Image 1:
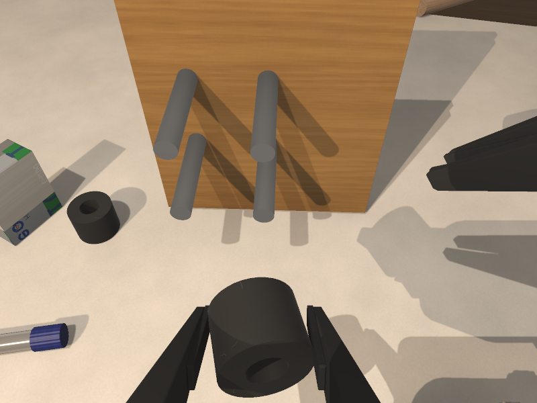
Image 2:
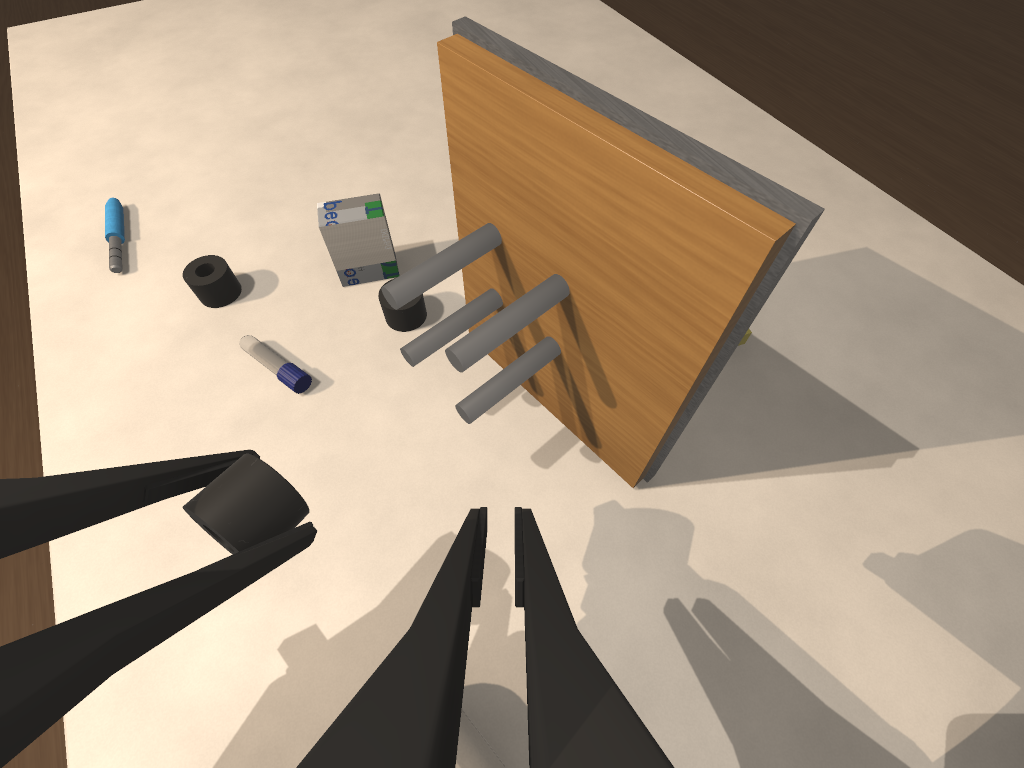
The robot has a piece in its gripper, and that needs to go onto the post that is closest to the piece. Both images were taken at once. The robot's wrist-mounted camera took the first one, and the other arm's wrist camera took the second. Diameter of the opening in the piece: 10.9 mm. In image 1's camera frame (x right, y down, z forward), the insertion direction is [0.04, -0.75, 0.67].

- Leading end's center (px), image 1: (251, 306)
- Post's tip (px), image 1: (262, 153)
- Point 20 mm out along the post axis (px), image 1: (259, 192)
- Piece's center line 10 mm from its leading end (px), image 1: (259, 337)
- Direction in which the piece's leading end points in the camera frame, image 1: [-0.22, -0.62, 0.76]
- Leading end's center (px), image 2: (277, 483)
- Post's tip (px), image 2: (454, 360)
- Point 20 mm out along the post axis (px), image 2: (404, 395)
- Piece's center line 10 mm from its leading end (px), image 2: (248, 511)
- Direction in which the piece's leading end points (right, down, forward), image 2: [0.53, -0.62, 0.58]
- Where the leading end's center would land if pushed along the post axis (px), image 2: (453, 359)
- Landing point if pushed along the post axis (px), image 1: (262, 151)
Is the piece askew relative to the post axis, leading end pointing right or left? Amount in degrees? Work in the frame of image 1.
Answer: 15° left
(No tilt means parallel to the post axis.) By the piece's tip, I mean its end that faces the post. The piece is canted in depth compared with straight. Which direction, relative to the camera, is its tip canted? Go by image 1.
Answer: Away from the camera
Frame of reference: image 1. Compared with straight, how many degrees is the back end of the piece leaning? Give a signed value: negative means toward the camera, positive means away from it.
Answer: -10°
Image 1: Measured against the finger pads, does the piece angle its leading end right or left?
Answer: Left
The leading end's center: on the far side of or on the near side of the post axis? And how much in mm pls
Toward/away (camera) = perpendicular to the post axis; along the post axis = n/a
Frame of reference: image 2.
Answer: 0.9 mm to the near side
